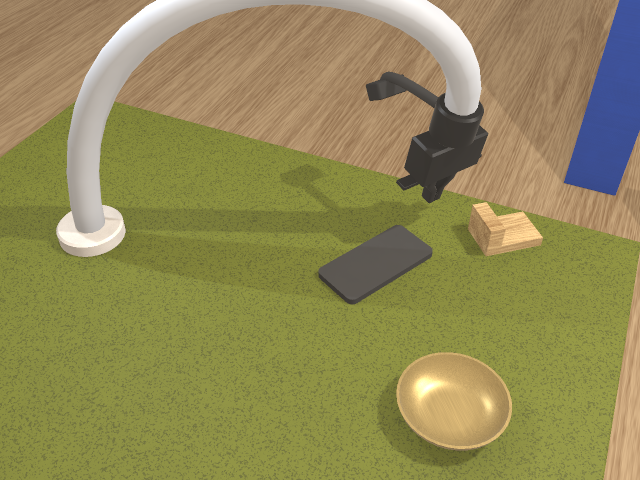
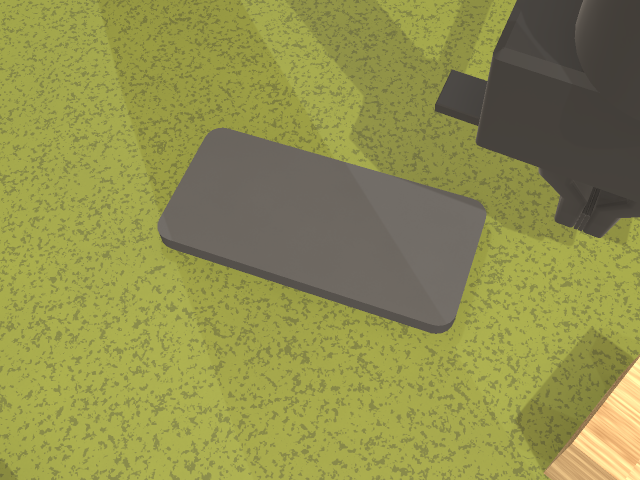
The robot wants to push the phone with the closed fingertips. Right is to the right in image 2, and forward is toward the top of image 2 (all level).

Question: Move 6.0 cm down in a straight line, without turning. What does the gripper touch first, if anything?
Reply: The table
